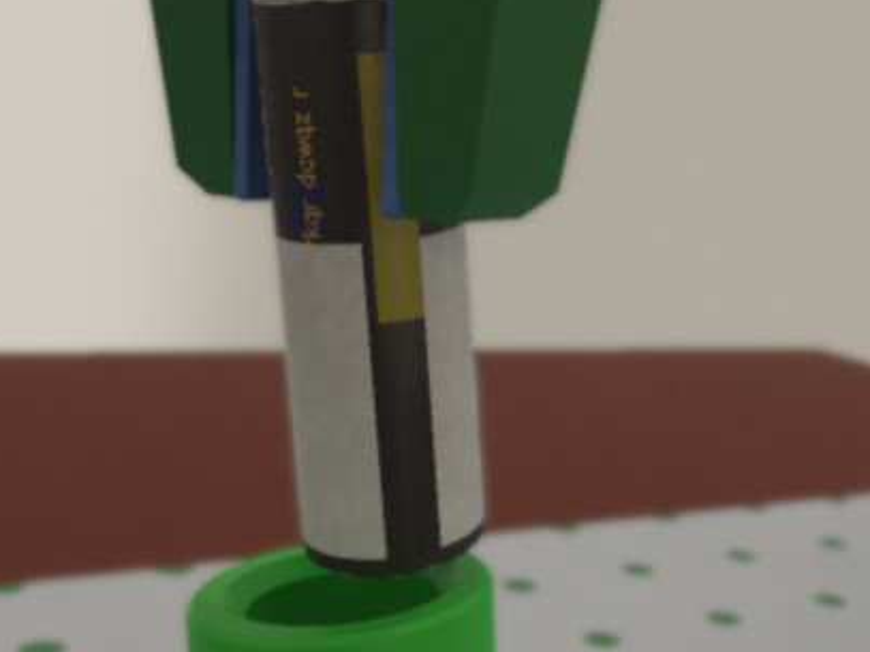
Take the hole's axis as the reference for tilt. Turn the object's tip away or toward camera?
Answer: toward
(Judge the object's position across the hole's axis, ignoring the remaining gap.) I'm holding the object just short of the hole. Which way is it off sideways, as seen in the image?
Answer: Right.
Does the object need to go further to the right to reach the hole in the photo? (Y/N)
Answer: N
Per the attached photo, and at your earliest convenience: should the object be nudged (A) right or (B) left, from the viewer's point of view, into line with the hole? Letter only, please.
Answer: B
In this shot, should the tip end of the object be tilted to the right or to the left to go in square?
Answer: It should be tilted to the left.
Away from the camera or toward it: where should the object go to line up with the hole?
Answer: Toward it
